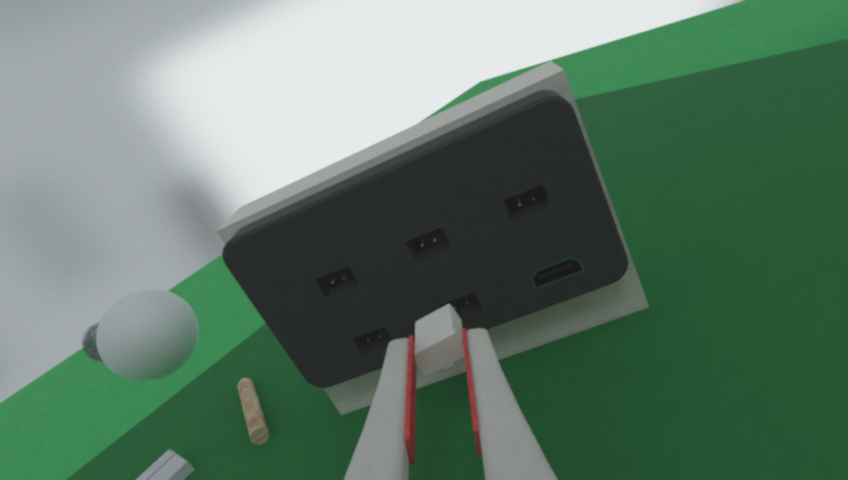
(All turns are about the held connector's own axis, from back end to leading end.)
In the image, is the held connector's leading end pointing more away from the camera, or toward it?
Away

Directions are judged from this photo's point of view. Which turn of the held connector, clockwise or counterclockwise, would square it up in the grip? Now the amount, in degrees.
Clockwise, 23.2 degrees

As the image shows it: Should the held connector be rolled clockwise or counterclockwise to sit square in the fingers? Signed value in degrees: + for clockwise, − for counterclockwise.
23.2

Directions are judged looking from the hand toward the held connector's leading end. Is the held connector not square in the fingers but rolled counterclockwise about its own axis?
Yes
